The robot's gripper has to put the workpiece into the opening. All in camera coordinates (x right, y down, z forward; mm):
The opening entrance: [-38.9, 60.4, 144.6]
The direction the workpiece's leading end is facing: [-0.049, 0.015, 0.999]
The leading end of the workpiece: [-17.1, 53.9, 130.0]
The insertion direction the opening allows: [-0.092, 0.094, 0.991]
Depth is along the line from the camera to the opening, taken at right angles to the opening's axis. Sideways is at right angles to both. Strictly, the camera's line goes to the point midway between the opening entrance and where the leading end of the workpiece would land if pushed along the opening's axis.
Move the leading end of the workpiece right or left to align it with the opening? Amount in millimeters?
18 mm left
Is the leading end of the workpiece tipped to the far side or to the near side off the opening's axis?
near side
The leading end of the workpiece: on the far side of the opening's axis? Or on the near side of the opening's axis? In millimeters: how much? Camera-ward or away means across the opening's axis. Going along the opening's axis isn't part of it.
11 mm to the near side
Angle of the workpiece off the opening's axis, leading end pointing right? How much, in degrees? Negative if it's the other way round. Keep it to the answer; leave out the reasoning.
1
